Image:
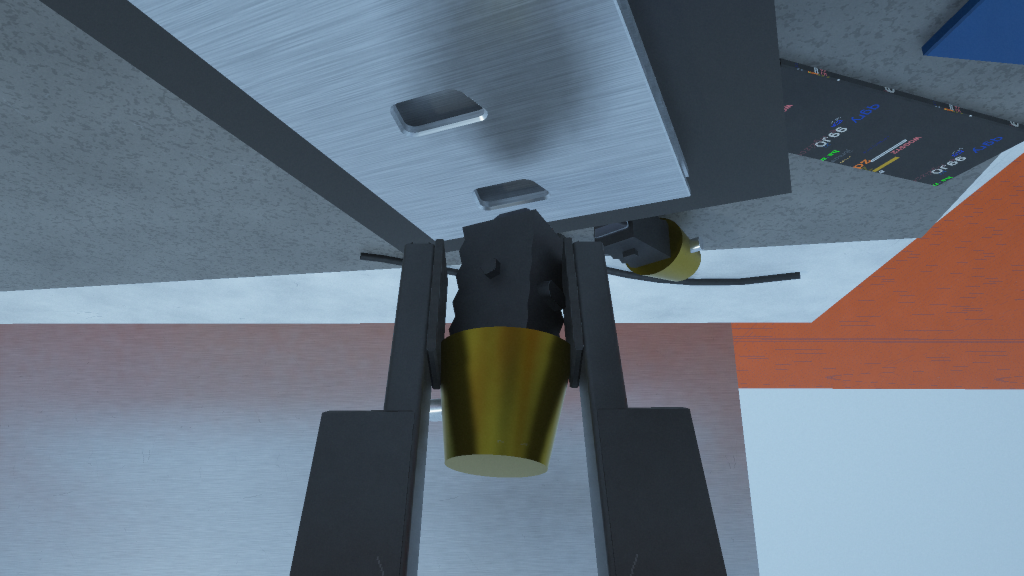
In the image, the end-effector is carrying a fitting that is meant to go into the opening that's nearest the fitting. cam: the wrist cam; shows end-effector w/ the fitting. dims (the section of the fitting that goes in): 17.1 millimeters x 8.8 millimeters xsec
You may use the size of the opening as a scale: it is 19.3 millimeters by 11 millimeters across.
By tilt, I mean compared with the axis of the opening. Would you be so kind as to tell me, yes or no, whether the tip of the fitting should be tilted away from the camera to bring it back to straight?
No
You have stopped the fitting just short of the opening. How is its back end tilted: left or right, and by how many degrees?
Left, 4°
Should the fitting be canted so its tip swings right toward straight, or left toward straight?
Left
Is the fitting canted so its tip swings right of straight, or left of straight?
Right
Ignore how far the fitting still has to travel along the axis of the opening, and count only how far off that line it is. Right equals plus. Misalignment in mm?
2.3 mm
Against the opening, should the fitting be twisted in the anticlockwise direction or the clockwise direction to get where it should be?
clockwise
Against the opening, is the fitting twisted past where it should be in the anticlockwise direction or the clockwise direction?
anticlockwise
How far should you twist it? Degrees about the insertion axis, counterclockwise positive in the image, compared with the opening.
-5
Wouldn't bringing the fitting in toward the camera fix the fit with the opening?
No
